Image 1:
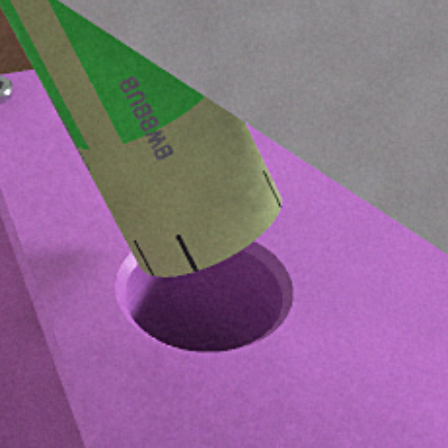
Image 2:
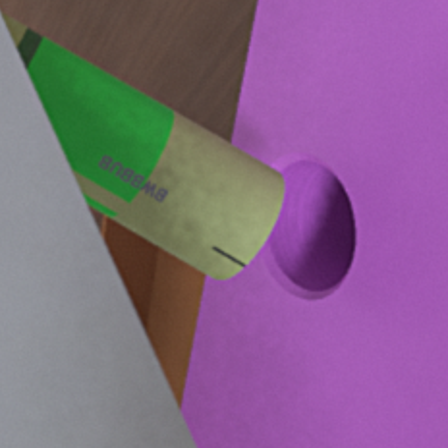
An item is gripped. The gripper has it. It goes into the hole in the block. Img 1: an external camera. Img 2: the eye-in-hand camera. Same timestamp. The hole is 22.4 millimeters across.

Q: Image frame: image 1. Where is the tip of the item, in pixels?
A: (209, 230)

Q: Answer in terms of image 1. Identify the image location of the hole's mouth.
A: (204, 288)

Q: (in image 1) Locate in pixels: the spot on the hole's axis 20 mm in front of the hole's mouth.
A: (212, 180)

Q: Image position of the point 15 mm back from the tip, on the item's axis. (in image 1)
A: (162, 138)

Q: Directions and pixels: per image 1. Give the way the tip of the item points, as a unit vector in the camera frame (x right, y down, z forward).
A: [0.44, 0.78, 0.44]

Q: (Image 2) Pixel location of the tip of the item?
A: (244, 224)

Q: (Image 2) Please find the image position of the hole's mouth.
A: (300, 224)

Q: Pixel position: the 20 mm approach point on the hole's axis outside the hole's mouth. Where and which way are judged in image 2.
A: (198, 222)

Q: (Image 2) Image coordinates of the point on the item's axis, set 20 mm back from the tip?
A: (141, 164)

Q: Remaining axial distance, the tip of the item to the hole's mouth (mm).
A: 11.1 mm

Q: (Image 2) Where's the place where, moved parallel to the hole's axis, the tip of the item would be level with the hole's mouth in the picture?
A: (300, 225)

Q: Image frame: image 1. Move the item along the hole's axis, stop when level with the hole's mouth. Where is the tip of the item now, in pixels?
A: (204, 288)

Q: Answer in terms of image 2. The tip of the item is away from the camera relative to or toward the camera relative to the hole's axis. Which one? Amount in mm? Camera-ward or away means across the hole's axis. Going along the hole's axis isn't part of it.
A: 0.0 mm

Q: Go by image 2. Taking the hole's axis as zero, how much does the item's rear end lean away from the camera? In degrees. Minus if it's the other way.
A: 12.1

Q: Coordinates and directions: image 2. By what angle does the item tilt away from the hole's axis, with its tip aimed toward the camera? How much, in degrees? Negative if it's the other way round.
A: 12.1

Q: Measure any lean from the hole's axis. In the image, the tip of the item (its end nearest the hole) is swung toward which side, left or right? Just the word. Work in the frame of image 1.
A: right
